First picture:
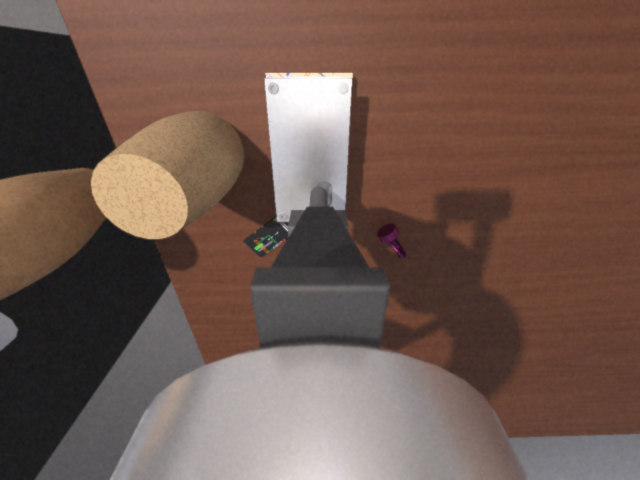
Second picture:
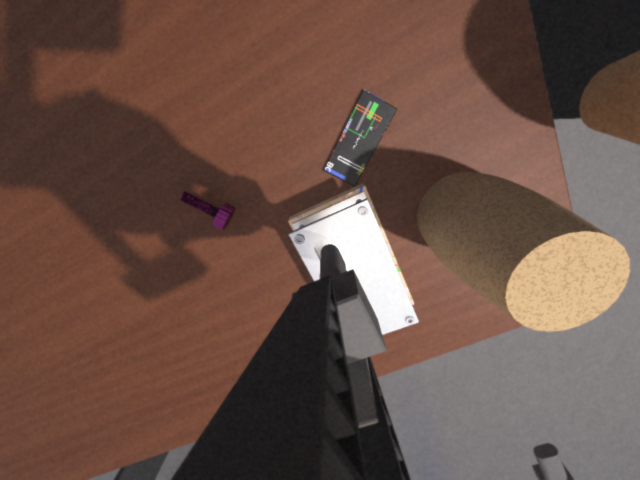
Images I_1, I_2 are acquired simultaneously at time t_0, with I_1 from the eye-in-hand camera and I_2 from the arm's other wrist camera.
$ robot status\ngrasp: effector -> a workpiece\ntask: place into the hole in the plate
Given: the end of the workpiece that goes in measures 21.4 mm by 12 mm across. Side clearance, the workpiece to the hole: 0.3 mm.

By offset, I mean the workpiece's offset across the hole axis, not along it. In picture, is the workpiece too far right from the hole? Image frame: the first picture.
No
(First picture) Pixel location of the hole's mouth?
(324, 194)
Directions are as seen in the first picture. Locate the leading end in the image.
(318, 200)
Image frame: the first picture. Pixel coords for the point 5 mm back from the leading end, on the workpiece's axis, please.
(318, 203)
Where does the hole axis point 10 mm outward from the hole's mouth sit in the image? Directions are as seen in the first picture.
(324, 200)
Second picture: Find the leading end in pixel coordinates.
(333, 259)
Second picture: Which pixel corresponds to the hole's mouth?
(327, 254)
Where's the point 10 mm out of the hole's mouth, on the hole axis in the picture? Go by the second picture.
(327, 261)
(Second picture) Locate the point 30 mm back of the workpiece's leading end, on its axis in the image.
(334, 284)
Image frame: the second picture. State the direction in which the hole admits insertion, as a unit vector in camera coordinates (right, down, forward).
[0.03, -0.38, 0.93]
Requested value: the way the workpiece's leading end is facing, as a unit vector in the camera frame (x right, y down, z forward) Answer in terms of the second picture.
[0.02, -0.38, 0.92]
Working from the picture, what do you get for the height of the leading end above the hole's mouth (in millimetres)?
10.4 mm
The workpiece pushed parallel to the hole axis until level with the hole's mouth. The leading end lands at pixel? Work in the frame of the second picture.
(333, 252)
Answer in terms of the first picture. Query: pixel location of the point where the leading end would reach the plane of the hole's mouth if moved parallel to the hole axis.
(318, 195)
